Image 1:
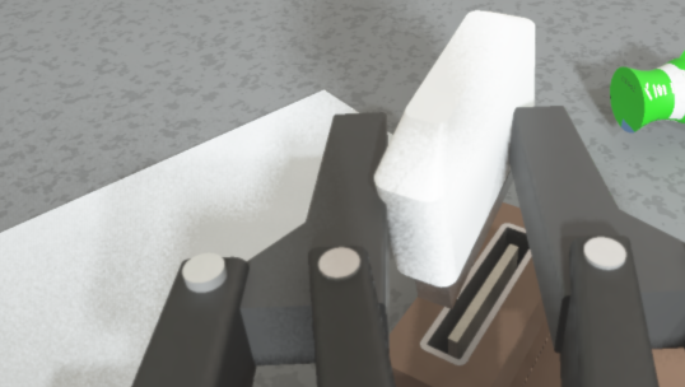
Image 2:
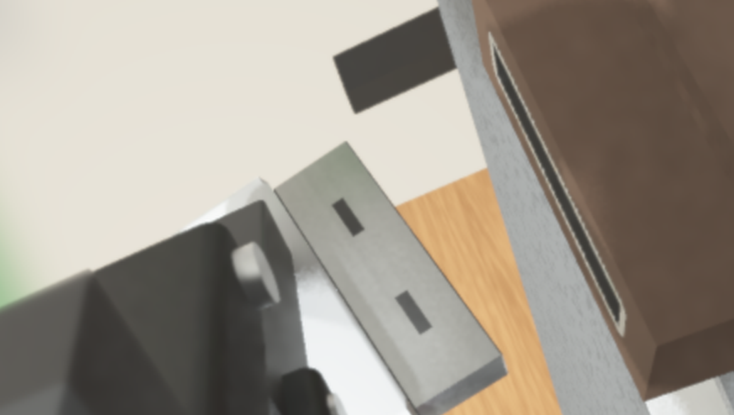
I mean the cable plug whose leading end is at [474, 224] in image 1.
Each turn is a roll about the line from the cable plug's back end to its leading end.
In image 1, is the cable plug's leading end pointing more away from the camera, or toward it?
away
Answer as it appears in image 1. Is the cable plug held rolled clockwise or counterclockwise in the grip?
clockwise
